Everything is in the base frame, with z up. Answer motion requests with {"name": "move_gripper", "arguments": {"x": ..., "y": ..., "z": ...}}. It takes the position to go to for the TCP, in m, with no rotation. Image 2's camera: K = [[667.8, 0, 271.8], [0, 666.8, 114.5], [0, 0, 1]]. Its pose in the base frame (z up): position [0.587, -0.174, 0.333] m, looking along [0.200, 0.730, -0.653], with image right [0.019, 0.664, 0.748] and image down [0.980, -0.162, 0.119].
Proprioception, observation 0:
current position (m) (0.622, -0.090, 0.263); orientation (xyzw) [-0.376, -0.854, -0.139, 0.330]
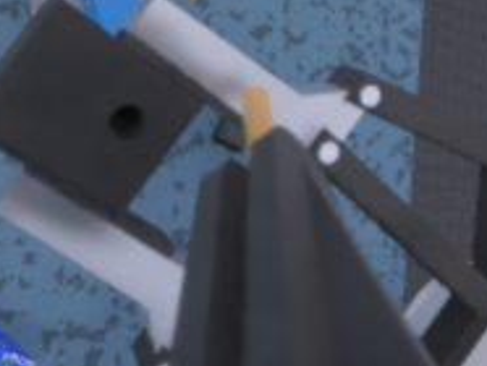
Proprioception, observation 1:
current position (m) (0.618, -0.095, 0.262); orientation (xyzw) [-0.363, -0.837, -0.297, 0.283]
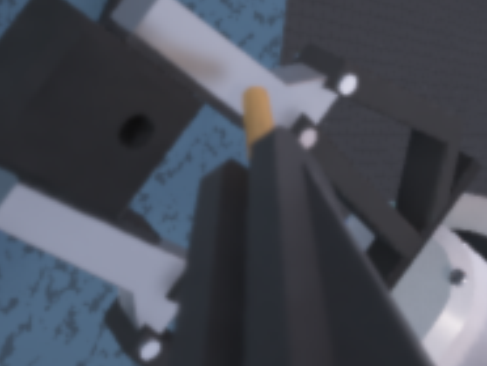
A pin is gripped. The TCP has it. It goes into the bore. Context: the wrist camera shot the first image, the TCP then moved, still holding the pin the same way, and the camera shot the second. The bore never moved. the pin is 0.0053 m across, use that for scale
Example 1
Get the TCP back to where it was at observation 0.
{"name": "move_gripper", "arguments": {"x": 0.622, "y": -0.090, "z": 0.263}}
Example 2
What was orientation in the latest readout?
[-0.363, -0.837, -0.297, 0.283]
